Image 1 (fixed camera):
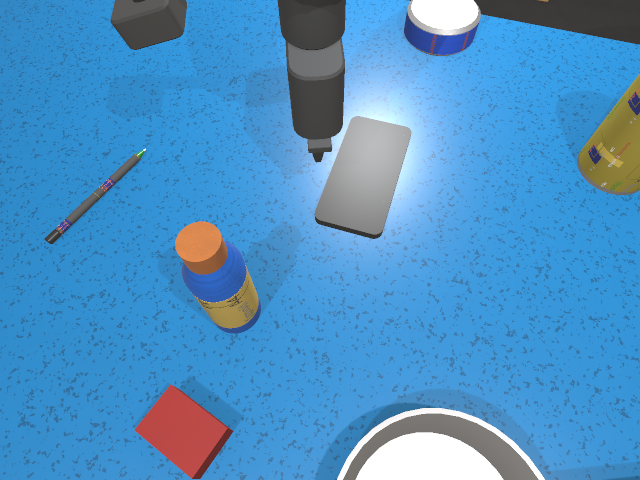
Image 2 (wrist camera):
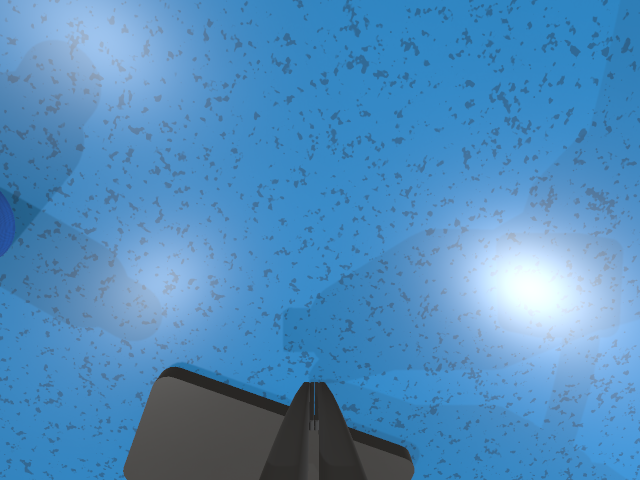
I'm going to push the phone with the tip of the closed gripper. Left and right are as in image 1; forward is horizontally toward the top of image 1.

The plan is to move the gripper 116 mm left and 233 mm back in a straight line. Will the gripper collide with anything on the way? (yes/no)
yes
